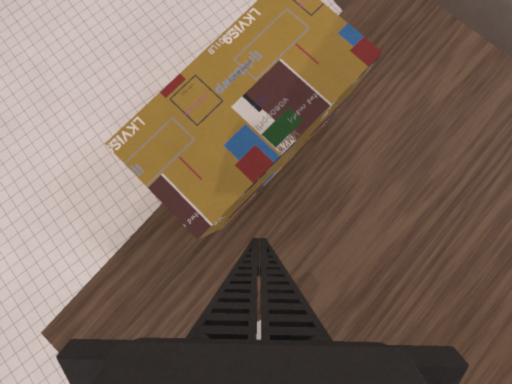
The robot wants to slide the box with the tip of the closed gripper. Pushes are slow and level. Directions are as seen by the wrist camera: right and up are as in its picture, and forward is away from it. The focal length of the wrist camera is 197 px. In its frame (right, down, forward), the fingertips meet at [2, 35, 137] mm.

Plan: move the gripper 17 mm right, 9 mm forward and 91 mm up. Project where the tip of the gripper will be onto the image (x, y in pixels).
[281, 115]

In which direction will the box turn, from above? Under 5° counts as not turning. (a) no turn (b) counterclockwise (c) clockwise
b
